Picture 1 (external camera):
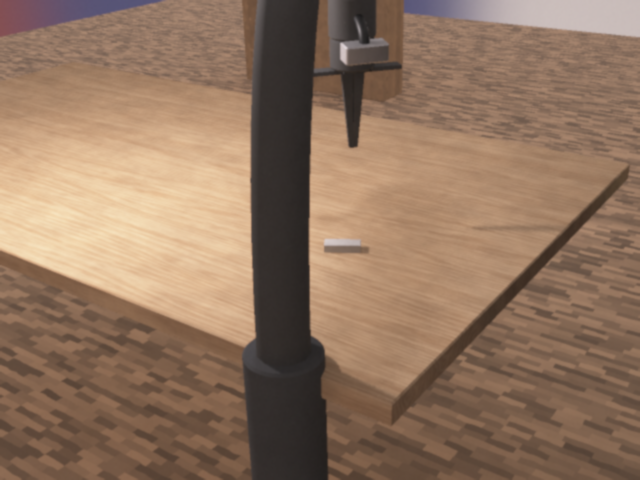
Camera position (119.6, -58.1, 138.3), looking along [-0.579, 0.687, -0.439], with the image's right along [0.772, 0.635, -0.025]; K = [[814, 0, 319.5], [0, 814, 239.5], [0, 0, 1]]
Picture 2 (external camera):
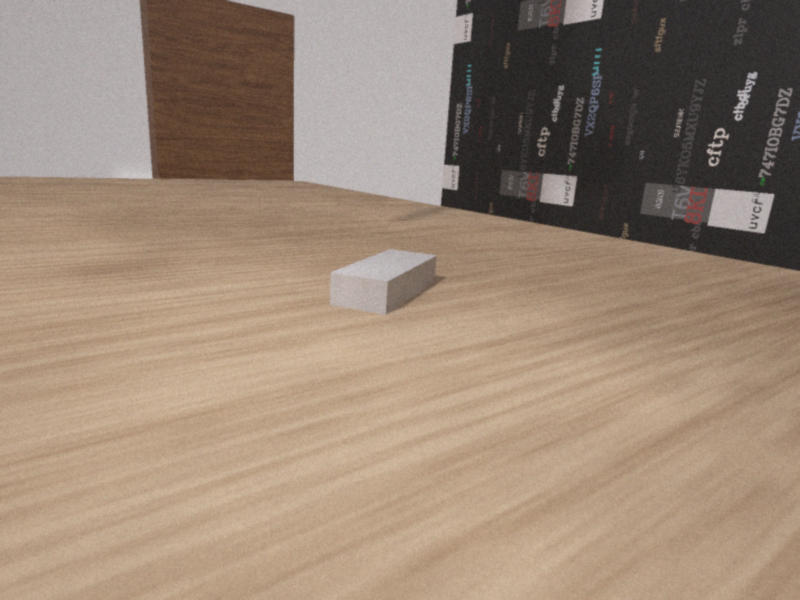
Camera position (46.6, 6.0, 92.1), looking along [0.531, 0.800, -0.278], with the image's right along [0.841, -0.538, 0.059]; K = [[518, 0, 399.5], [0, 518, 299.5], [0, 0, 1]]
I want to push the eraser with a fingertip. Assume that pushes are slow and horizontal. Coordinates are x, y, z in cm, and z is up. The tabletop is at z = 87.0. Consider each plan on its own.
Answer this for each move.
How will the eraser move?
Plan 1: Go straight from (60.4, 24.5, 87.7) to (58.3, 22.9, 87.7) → It slides along with almost no turn.
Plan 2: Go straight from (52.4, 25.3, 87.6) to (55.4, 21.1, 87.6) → It slides, and turns counterclockwise by about 20° (seen from above).
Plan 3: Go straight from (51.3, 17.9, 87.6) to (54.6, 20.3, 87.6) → It slides along with almost no turn.
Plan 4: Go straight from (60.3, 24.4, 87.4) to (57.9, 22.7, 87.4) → It slides along with almost no turn.
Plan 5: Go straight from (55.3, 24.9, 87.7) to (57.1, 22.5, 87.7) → It slides, and turns clockwise by about 20° (seen from above).
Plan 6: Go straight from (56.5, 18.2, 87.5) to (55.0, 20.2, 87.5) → It slides, and turns clockwise by about 20° (seen from above).
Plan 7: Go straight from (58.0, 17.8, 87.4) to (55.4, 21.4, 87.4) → It slides, and turns clockwise by about 30° (seen from above).
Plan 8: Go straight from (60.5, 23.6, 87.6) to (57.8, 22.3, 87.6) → It slides along with almost no turn.
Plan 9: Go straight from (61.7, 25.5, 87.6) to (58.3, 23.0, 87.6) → It slides along with almost no turn.
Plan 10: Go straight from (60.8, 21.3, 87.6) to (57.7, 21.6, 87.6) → It slides, and turns counterclockwise by about 10° (seen from above).
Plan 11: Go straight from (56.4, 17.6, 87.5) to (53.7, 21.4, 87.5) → It slides, and turns clockwise by about 45° (seen from above).
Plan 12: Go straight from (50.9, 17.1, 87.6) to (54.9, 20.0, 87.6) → It slides along with almost no turn.
